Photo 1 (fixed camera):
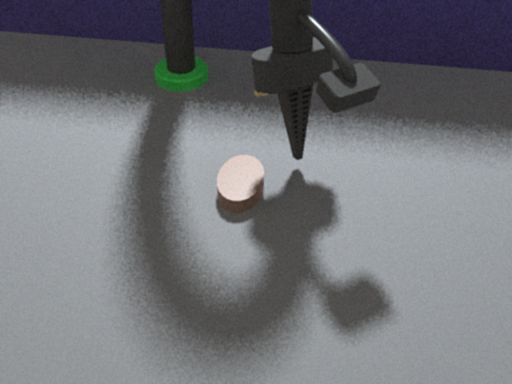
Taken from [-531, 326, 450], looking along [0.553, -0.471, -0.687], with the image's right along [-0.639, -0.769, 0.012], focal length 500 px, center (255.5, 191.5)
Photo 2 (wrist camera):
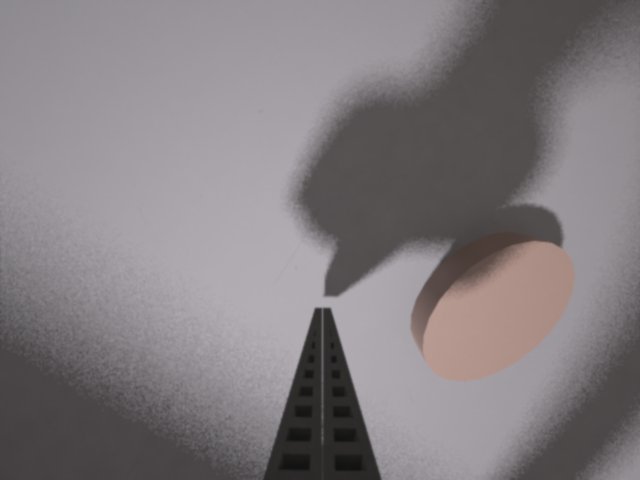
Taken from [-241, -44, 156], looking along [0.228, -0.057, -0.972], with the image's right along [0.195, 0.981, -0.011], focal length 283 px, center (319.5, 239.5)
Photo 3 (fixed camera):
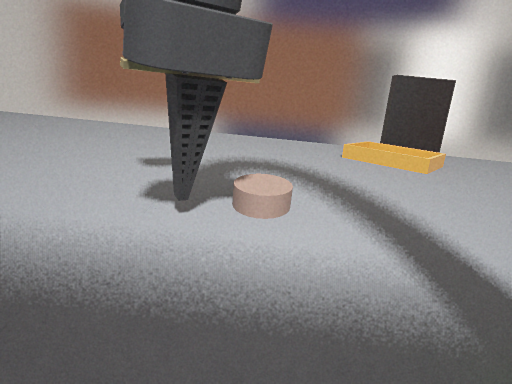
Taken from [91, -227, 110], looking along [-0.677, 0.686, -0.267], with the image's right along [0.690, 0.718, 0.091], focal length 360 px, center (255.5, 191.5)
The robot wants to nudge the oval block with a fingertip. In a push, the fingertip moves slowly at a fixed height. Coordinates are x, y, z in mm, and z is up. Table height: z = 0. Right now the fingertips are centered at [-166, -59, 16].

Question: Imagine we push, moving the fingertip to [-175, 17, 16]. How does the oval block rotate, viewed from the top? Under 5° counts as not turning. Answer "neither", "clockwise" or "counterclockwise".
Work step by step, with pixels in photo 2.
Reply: The push goes from [322, 316] to [462, 275].
In photo 2, it goes mostly right.
The center of mass is at [484, 305]. Projected to the push's height, it's at [489, 310].
The push's line passes above the center of mass.
Pushing right, above the center of mass, turns it clockwise.
Answer: clockwise

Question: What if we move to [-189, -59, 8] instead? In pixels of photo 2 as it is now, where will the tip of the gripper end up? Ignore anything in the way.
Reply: [314, 272]
